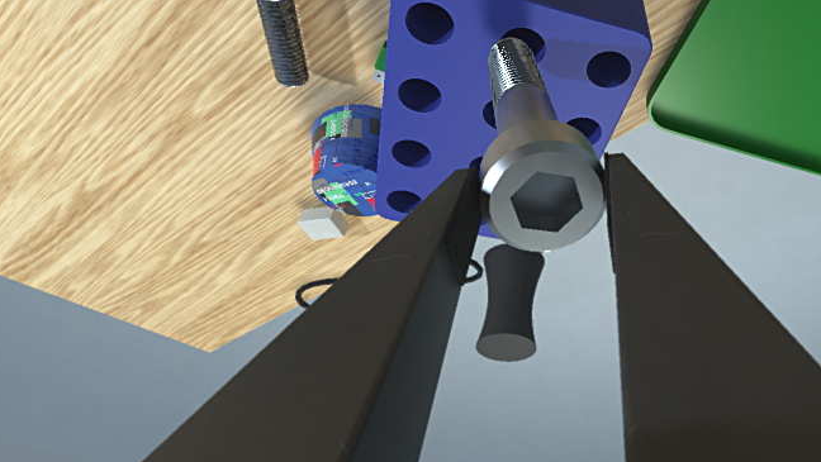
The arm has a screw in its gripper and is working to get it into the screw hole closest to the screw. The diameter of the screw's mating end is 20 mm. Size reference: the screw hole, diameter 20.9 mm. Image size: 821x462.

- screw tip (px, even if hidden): x=510, y=58
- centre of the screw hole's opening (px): x=522, y=48
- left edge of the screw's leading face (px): x=490, y=56
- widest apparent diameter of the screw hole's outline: 47 px
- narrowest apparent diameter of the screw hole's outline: 39 px
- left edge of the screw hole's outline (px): x=499, y=44
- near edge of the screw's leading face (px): x=512, y=38
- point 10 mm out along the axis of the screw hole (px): x=521, y=60
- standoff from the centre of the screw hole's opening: 0.0078 m
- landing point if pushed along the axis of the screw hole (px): x=512, y=49
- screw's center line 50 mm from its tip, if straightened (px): x=499, y=135

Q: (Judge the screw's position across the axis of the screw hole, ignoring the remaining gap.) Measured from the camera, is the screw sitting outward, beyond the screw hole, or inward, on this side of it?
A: Outward

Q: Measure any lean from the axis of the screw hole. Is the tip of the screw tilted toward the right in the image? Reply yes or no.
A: no

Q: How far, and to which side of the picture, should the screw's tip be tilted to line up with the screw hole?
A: 6.7° to the right

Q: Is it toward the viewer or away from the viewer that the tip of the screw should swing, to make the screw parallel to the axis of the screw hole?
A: toward
